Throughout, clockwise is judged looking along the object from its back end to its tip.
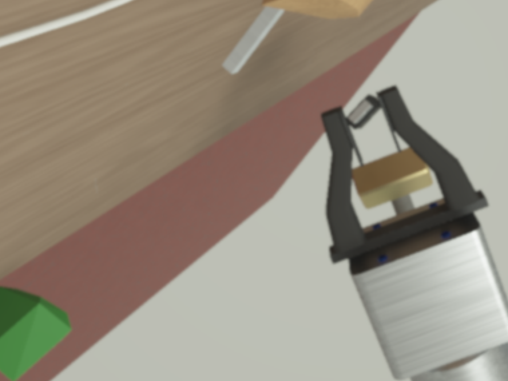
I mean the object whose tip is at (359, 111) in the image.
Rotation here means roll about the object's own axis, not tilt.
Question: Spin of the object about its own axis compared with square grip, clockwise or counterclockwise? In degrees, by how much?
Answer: 26 degrees clockwise

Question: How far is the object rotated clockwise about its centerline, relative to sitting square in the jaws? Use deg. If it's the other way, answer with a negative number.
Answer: 26

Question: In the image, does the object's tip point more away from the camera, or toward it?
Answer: toward
